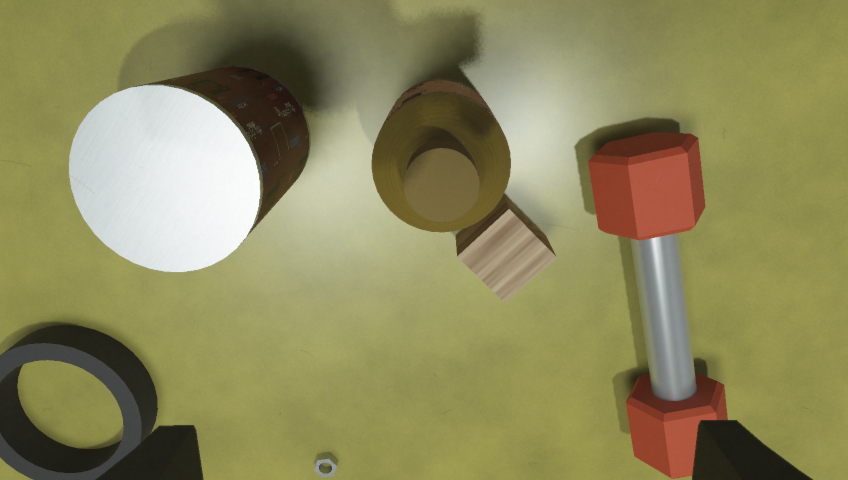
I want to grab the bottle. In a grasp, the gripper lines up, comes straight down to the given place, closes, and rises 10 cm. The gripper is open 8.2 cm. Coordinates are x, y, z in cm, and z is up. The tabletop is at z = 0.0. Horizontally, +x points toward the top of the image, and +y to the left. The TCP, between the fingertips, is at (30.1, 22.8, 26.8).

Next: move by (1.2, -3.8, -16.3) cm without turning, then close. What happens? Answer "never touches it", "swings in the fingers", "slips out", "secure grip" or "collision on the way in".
collision on the way in

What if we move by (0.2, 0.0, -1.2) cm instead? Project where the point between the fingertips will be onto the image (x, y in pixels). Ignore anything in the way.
(444, 408)

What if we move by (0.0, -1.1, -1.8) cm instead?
(500, 401)

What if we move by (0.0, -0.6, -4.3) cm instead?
(470, 343)
